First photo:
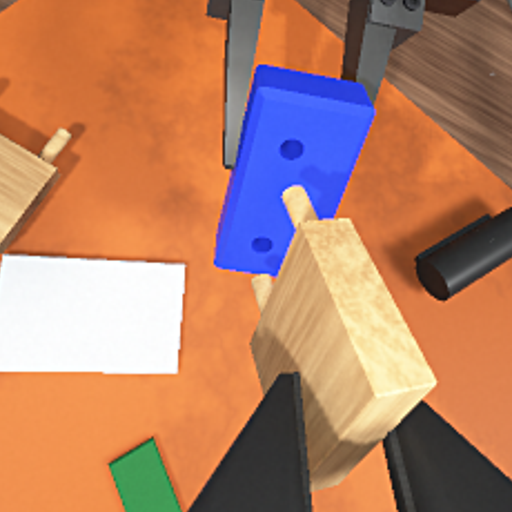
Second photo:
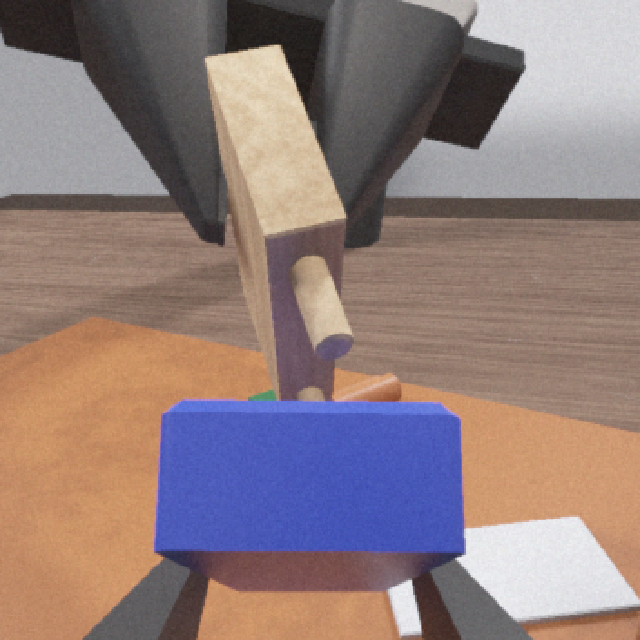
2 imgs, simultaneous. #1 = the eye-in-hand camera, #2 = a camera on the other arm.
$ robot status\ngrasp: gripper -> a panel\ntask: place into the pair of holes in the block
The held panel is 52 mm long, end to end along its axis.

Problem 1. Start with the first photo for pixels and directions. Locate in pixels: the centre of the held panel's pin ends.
(275, 238)
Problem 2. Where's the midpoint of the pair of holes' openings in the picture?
(275, 200)
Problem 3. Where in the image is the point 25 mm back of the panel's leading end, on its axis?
(306, 322)
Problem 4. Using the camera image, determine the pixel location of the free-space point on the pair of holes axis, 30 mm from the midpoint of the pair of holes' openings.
(281, 279)
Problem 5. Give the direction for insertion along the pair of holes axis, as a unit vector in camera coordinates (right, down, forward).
[0.01, -0.52, 0.86]
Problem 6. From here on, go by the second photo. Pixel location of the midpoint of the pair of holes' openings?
(330, 478)
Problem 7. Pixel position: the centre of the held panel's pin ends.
(330, 411)
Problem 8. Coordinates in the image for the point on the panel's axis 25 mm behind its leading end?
(292, 299)
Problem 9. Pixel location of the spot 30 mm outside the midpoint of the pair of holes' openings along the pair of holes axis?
(330, 316)
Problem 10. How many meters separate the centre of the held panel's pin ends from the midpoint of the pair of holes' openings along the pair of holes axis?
0.013 m
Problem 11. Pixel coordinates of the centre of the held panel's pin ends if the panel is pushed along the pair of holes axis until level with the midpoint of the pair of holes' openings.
(330, 482)
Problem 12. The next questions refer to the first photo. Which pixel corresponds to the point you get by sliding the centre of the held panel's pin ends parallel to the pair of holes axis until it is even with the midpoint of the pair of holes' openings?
(273, 207)
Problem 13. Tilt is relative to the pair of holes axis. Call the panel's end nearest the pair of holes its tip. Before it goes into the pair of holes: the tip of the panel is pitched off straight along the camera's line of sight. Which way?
Toward the lens
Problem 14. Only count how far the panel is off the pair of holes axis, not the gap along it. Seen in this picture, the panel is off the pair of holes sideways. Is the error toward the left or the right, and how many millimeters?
Toward the left, 1 mm
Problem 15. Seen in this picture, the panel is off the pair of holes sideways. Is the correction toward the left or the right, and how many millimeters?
Toward the right, 1 mm
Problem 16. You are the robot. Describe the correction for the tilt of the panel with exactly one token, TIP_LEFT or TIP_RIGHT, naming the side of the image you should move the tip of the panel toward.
TIP_RIGHT
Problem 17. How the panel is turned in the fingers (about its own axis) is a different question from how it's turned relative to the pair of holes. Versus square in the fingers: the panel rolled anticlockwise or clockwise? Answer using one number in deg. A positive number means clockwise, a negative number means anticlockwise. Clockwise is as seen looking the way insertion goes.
12
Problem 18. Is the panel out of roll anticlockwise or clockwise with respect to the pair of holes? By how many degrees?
1 degree anticlockwise
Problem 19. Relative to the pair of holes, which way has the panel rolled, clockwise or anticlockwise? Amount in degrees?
1 degree anticlockwise
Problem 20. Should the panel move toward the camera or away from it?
toward
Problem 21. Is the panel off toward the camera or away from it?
away
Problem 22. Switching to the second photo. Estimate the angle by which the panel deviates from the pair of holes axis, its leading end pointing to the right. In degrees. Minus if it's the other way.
17
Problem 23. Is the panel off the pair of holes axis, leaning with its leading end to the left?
no
